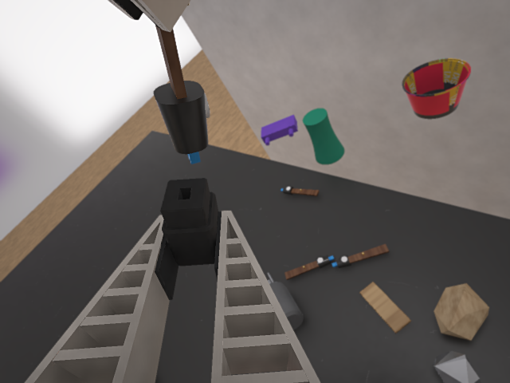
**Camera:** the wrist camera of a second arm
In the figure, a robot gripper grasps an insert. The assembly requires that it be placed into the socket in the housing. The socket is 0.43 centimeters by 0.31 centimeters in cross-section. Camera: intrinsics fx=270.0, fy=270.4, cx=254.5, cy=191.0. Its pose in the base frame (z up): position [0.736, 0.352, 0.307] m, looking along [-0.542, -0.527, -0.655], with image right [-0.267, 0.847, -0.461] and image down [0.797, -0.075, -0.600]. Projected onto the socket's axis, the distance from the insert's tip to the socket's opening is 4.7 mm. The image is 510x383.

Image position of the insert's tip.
(194, 159)

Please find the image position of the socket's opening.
(184, 193)

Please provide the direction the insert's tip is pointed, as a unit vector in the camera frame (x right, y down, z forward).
[0.03, 0.71, 0.70]

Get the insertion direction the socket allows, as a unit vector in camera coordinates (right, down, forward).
[0.03, 0.72, 0.69]

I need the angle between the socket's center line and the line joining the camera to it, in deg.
48

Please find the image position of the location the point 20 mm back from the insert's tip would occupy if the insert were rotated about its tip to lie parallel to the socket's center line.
(177, 88)

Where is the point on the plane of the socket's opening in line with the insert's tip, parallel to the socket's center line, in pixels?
(197, 172)

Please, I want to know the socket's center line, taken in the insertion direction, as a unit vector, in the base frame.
[0.19, -0.39, -0.90]

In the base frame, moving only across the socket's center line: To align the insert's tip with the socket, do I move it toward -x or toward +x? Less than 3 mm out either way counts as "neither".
+x

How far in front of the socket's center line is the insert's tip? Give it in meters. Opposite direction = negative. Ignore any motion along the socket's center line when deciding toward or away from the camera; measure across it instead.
-0.007

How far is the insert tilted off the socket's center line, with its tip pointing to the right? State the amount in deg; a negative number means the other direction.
0

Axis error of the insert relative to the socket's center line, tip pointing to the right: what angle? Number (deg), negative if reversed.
0

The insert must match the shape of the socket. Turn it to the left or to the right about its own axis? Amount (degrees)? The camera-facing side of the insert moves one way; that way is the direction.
20° left

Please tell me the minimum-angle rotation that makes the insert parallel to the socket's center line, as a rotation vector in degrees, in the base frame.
[1, 0, 0]

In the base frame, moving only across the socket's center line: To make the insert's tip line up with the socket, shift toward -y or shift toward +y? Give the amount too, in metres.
0.001 m +y
